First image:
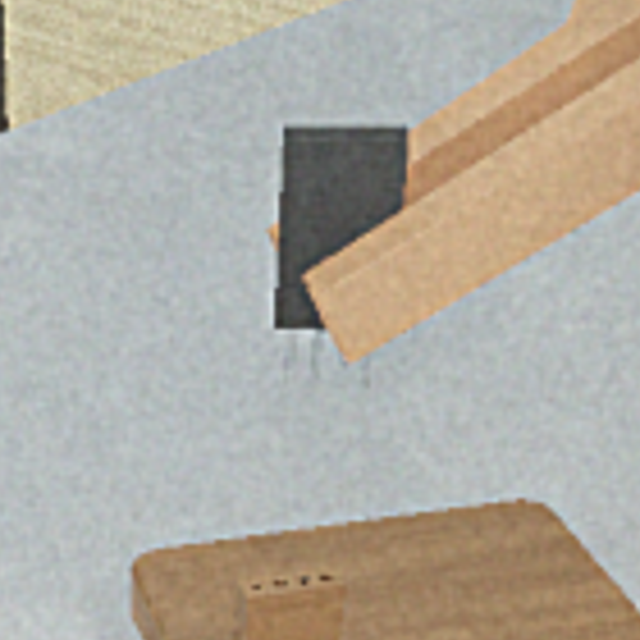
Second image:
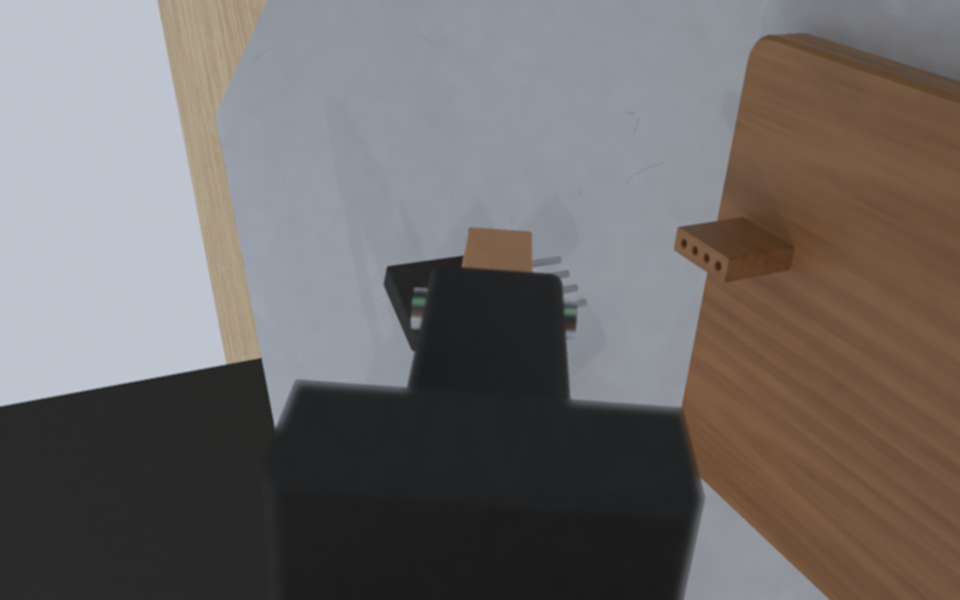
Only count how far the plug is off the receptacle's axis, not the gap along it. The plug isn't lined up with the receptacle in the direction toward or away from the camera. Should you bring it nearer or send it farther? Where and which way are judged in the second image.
Farther
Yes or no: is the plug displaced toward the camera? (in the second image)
Yes
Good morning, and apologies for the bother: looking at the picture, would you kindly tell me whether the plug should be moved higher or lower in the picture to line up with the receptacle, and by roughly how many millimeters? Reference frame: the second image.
Higher, by 0.7 mm
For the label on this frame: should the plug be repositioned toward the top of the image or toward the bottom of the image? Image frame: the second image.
Top
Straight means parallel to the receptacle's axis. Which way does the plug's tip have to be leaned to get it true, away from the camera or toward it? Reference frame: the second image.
Away
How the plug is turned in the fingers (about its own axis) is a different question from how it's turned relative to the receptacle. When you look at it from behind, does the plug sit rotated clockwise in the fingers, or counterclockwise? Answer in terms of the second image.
clockwise
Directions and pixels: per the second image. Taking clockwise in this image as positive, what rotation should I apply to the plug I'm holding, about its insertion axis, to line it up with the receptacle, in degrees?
-20°
